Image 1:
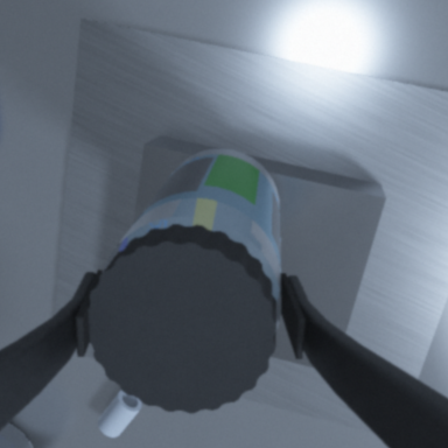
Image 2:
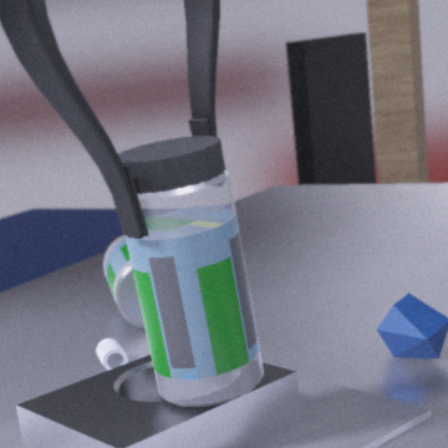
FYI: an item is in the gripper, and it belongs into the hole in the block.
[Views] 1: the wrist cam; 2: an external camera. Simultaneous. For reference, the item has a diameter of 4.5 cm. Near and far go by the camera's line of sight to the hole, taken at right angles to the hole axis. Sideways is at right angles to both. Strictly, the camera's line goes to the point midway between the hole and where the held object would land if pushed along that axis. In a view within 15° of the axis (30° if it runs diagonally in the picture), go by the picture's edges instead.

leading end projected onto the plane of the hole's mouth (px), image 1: (222, 203)
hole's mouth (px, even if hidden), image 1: (208, 261)
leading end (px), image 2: (211, 384)
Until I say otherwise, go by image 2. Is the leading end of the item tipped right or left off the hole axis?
right
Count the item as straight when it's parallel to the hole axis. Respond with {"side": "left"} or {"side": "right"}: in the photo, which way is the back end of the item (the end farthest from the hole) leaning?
{"side": "left"}
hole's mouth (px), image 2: (177, 377)
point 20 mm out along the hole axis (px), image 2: (171, 334)
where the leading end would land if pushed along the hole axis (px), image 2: (212, 389)
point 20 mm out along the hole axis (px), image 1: (198, 280)
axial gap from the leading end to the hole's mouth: 2.3 mm
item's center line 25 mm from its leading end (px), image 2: (201, 330)
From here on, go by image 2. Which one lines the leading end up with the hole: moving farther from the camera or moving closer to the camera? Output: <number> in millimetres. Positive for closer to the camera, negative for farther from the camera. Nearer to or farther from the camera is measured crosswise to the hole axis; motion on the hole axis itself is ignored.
-20.6
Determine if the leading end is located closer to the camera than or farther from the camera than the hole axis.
closer
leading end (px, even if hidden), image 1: (221, 205)
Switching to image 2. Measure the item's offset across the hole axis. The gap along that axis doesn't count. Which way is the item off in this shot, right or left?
It's off to the right.
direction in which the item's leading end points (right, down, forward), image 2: [0.17, 0.93, 0.32]
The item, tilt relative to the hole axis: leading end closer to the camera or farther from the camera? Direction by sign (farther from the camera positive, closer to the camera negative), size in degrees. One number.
3
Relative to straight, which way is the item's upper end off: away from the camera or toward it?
Its upper end is off toward the camera.
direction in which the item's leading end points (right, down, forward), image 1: [0.09, -0.34, 0.94]
